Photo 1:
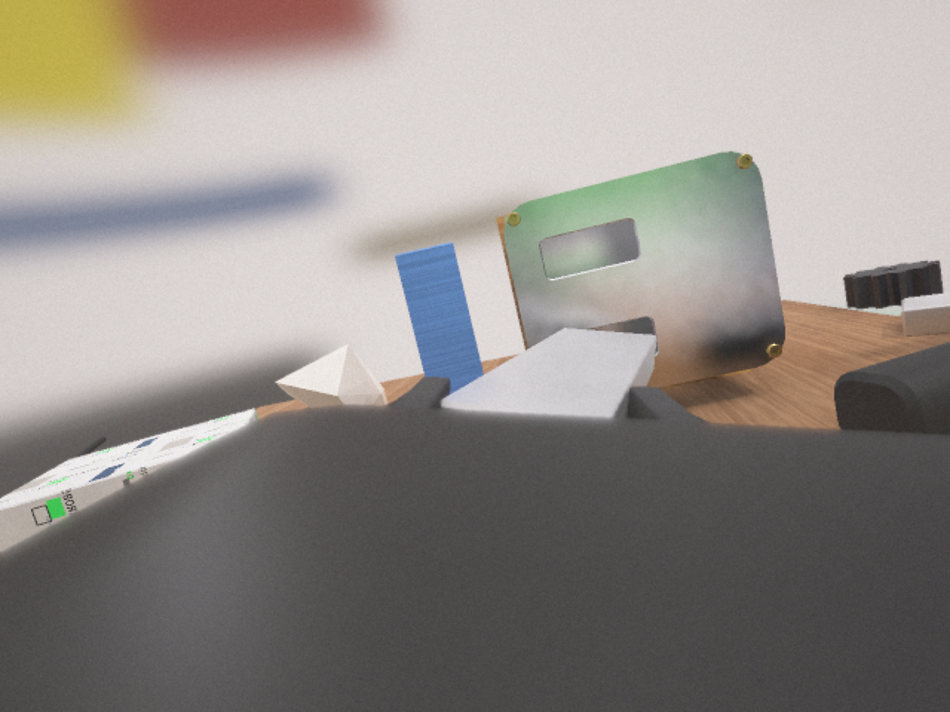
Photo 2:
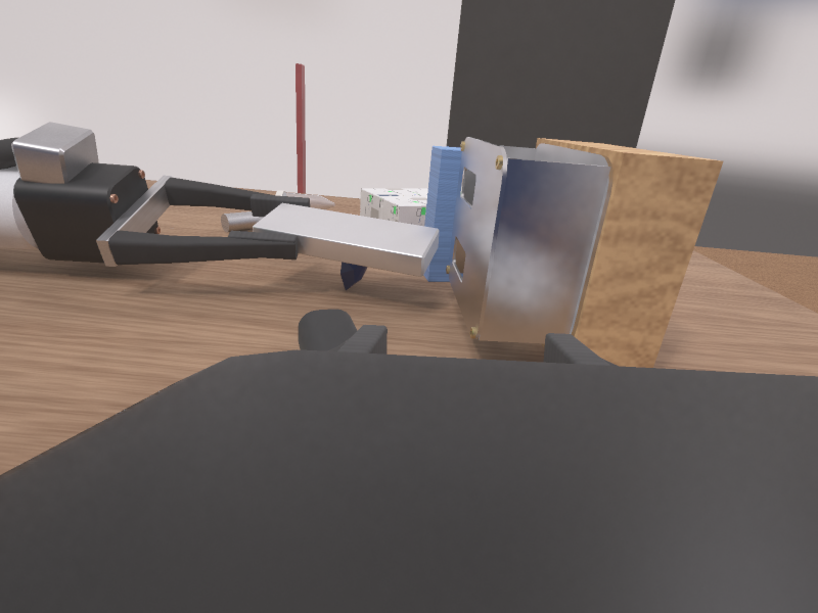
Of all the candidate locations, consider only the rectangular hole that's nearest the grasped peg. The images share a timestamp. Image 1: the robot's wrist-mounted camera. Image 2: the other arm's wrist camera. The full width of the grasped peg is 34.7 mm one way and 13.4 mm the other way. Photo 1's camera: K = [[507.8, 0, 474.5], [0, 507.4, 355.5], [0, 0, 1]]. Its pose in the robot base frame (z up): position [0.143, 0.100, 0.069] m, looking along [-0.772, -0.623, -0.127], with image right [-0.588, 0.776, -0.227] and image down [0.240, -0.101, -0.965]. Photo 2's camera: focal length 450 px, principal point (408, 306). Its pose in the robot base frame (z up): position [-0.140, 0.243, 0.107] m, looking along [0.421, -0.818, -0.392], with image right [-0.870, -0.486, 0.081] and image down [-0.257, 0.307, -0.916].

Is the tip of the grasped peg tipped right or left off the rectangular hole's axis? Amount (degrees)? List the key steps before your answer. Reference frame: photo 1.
Tip at (607, 348)
50 mm back along its center line: (577, 379)
If it were straight, that would be at (637, 372)
The difference has a component of 57.7 px left
At about 3.56 px/mm, that's 57.7 / 3.56 = 16.2 mm
Its rear end leans asin(16.2 / 50) = 19° that way, so its tip points right
Answer: Right, 19°
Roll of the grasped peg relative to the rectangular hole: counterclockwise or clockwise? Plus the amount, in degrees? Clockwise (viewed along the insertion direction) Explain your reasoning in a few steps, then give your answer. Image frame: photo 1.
Across its tip, its midline runs from (565, 344) to (652, 352)
Matched to the rectangular hole, that would run from (566, 355) to (651, 341)
So it's rolled about 15° clockwise
Answer: Clockwise, 15°
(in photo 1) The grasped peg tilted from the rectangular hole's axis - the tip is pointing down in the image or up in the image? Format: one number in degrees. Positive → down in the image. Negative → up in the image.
-3
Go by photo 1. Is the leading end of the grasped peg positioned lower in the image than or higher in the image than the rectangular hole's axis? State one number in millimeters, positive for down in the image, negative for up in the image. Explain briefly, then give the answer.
Tip at (607, 348), rectangular hole at (609, 345)
Gap along the axis ≈ 15.1 mm
Pushed straight in, it lands at (601, 343)
Its miss has a component of 2.1 px up in the image
Scale that way ≈ 2.43 px/mm
Offset = 2.1 / 2.43 = 0.9 mm
Answer: -0.9
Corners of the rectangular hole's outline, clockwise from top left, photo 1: (559, 336), (651, 316), (659, 354), (567, 374)
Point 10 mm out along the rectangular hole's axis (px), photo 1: (613, 348)
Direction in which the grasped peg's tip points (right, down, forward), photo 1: [0.41, -0.19, 0.89]
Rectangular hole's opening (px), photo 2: (458, 258)
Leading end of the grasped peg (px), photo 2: (431, 252)
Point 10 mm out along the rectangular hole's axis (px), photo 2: (440, 257)
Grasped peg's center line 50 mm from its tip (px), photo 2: (350, 237)
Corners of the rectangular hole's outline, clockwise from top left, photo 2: (455, 235), (465, 254), (461, 283), (452, 261)
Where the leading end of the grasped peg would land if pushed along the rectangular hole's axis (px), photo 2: (458, 254)
